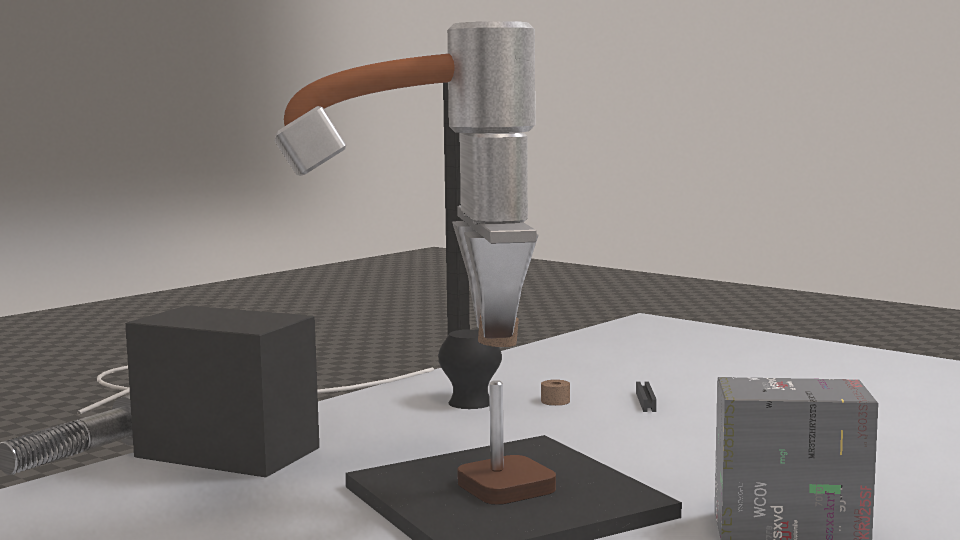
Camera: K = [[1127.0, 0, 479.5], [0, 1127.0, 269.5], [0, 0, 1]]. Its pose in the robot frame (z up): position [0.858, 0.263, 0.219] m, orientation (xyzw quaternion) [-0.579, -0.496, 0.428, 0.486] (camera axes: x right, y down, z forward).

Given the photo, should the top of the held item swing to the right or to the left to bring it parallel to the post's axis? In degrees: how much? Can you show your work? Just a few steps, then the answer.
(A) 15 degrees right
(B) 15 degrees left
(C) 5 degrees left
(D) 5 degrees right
Leading end at (497,342)
10 mm back along its center line: (498,323)
If it were straight, that would be at (496,323)
The difference has a component of 1.8 px to the right
At about 1.93 px/mm, that's 1.8 / 1.93 = 0.9 mm
Its top leans asin(0.9 / 10) = 5° that way, so its leading end points to the left
So: C
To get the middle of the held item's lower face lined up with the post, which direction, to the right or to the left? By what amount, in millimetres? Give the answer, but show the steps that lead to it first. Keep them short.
Leading end at (497,342), post at (496,381)
Gap along the axis ≈ 20.7 mm
Pushed straight on, it lands at (497,381)
Its miss has a component of 1.4 px to the right
Scale that way ≈ 1.91 px/mm
Offset = 1.4 / 1.91 = 0.7 mm
So: left, 0.7 mm
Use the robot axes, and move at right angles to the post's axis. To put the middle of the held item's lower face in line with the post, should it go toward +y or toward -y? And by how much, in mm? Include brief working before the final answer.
Move to the right ≈ -0.8 mm, along [0.15, 0.99, 0.00]
Move further from the camera ≈ 0.0 mm, along [-0.99, 0.15, 0.00]
y: -0.8 × 0.99 + 0.0 × 0.15 = -0.8 mm
So: -y, 0.8 mm
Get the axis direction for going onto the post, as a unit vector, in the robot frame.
[0.00, 0.00, -1.00]
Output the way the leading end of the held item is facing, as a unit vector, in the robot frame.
[-0.01, -0.09, -1.00]
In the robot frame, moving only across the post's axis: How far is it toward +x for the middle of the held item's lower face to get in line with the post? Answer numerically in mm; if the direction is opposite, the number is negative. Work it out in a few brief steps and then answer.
Move to the right ≈ -0.8 mm, along [0.15, 0.99, 0.00]
Move further from the camera ≈ 0.0 mm, along [-0.99, 0.15, 0.00]
x: -0.8 × 0.15 + 0.0 × -0.99 = -0.1 mm
So: -0.1
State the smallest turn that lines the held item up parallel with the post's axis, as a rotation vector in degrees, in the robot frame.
[5, 0, 0]
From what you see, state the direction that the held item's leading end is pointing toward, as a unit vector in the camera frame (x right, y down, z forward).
[-0.08, 0.98, 0.15]
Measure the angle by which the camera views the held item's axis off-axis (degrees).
78 degrees
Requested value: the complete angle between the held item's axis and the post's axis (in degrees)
5 degrees
